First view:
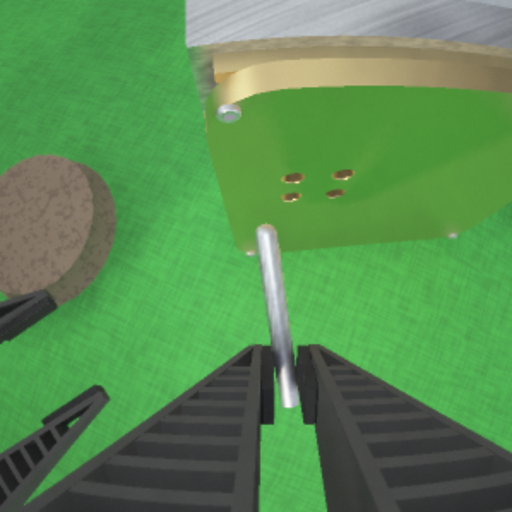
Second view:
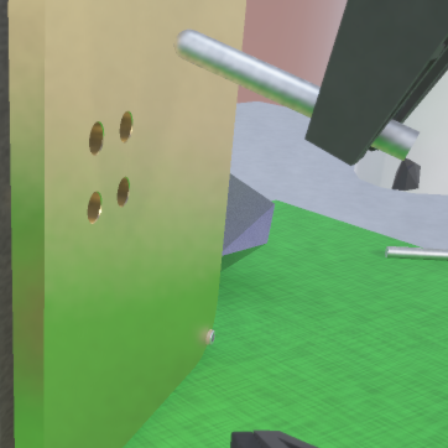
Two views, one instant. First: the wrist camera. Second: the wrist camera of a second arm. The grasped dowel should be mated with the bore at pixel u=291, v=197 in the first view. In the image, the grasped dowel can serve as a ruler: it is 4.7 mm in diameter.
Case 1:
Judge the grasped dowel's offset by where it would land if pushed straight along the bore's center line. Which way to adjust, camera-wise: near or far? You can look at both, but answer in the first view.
Far.

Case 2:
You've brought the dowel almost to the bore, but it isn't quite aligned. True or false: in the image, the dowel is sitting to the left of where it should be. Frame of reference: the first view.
True

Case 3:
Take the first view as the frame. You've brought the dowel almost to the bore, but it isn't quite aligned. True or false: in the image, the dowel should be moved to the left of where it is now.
False

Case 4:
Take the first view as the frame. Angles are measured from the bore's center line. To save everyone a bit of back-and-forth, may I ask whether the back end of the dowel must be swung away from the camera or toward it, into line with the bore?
Toward

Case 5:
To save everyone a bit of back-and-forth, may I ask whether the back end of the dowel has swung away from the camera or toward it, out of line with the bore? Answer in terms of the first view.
Away

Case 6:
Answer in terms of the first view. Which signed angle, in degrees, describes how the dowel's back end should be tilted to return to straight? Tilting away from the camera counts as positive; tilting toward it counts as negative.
-20°
